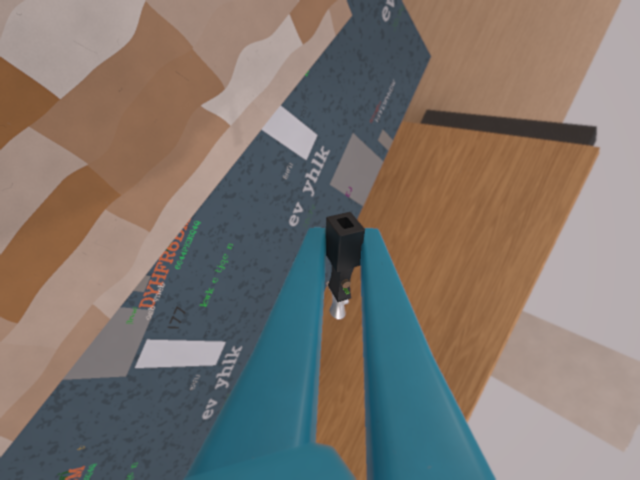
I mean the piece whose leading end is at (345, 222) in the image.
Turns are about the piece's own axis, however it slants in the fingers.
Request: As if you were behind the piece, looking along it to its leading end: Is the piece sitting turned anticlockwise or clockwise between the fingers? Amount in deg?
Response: 26 degrees clockwise

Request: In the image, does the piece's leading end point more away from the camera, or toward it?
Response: Toward

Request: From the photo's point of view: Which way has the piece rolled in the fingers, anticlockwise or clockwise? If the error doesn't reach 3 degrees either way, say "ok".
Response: Anticlockwise

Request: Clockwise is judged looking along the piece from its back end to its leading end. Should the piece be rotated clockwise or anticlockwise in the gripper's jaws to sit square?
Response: Anticlockwise
